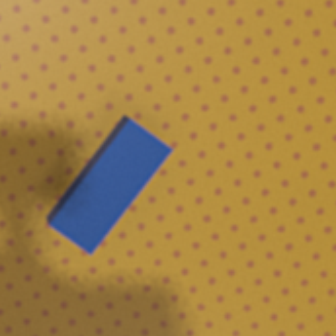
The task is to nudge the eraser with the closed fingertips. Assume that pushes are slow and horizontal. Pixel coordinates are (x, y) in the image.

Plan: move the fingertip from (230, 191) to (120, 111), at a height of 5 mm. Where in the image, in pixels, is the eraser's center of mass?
(107, 184)

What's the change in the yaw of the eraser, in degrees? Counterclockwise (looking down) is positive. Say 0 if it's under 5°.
52
